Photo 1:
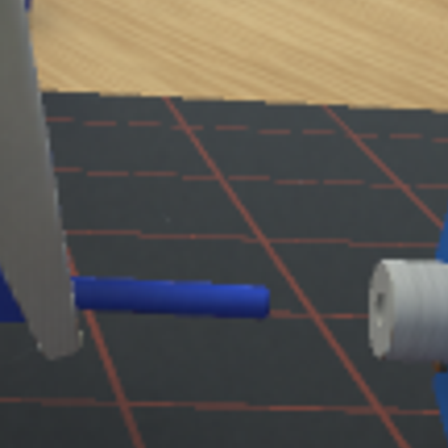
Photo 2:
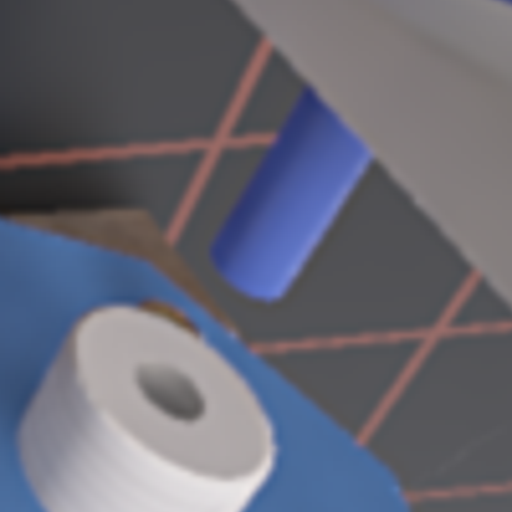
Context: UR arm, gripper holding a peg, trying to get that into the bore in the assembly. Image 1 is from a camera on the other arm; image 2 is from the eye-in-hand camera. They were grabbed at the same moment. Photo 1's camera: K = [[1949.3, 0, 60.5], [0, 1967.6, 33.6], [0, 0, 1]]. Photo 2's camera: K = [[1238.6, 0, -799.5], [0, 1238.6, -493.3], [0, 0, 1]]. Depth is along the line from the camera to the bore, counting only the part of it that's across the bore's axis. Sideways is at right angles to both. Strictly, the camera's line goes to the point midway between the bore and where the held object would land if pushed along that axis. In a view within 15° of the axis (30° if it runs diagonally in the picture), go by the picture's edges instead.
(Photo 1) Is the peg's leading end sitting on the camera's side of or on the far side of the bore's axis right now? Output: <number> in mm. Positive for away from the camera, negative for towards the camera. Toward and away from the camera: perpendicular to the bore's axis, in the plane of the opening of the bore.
0.0
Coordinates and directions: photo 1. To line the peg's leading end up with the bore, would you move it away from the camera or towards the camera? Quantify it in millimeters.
0.0 mm
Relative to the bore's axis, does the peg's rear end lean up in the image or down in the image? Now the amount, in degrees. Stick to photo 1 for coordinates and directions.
0°
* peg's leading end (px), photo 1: [267, 303]
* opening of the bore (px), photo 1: [380, 309]
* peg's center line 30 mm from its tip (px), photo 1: [65, 292]
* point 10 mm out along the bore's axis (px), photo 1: [313, 305]
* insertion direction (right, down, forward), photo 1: [0.99, 0.06, 0.09]
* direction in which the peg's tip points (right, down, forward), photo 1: [0.99, 0.06, 0.09]
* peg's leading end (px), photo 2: [243, 272]
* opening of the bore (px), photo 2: [169, 389]
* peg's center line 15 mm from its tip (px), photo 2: [319, 151]
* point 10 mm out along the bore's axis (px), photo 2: [211, 321]
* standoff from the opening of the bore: 16.9 mm
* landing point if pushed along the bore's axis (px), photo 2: [169, 389]
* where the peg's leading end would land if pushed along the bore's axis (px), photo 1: [380, 309]
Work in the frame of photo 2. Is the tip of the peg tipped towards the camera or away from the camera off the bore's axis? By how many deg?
0°
